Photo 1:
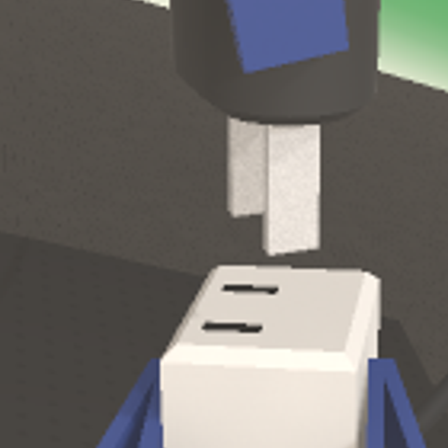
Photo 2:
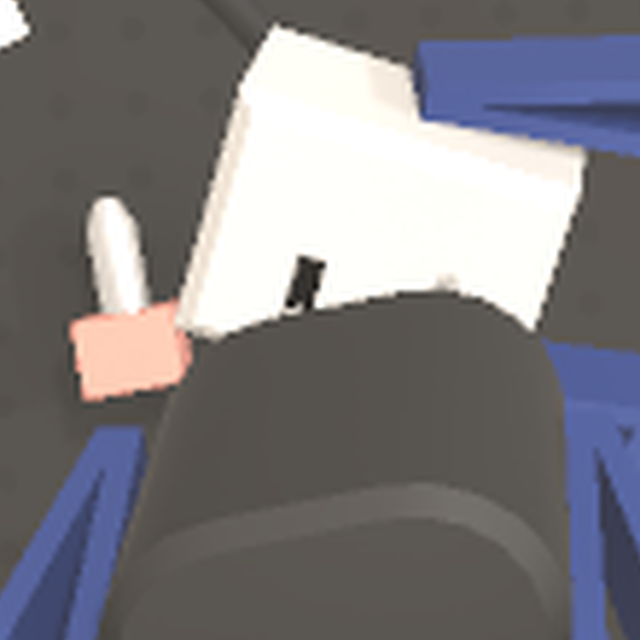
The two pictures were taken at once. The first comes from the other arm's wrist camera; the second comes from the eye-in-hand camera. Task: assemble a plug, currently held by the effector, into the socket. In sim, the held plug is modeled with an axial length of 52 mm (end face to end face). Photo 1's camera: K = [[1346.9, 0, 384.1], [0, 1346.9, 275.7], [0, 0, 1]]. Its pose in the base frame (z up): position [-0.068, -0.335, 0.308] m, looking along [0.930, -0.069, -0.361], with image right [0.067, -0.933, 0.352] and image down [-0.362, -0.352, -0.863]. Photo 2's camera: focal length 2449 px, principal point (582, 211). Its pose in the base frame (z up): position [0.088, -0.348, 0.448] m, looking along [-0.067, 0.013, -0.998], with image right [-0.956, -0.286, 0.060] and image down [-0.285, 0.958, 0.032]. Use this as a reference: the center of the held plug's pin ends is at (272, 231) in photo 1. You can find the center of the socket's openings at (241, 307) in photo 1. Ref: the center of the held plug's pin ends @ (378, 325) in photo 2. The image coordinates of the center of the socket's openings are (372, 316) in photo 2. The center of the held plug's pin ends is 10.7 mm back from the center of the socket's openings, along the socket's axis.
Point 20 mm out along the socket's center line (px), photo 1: (237, 155)
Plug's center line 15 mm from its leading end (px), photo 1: (272, 115)
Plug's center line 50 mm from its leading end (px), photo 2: (336, 637)
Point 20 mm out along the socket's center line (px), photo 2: (341, 416)
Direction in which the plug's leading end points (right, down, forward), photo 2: [-0.03, -0.35, 0.94]
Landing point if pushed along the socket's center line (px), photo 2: (393, 275)
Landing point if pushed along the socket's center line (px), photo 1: (273, 311)
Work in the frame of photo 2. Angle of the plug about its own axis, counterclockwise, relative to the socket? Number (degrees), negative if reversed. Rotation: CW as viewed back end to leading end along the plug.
30
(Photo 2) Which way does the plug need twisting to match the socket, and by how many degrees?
Clockwise, 30°
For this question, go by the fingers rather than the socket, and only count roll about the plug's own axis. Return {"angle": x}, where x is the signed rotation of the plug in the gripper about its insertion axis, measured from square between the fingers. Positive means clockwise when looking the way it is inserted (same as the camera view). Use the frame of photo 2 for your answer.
{"angle": -10}
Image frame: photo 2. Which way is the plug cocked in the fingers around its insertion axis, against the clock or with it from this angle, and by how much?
Against the clock, 10°
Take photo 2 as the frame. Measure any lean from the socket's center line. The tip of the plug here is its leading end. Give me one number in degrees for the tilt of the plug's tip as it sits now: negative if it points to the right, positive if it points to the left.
+3°
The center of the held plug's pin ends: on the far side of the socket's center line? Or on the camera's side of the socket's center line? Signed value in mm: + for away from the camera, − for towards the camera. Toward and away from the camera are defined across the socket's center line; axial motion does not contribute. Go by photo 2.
-4.3
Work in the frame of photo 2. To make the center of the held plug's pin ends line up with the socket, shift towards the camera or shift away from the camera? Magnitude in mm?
Away, 4.3 mm
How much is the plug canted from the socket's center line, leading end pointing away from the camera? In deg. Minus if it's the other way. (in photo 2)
1
